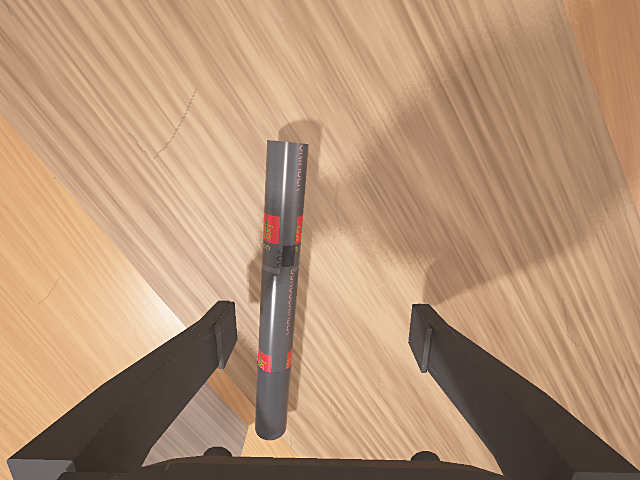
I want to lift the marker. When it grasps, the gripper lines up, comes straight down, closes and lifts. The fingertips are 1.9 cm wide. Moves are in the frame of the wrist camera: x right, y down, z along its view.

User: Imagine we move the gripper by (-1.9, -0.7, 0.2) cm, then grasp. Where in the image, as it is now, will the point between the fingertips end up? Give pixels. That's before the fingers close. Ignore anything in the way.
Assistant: (279, 304)

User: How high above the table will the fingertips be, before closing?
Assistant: 1.4 cm

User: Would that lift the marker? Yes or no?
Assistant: No

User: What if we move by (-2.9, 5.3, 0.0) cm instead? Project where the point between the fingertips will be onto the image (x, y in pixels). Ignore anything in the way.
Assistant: (254, 448)

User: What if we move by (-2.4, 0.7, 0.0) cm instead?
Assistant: (266, 338)

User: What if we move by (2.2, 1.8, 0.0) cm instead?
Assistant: (374, 364)

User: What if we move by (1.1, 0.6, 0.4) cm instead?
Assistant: (348, 333)

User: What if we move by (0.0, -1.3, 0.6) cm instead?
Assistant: (323, 288)
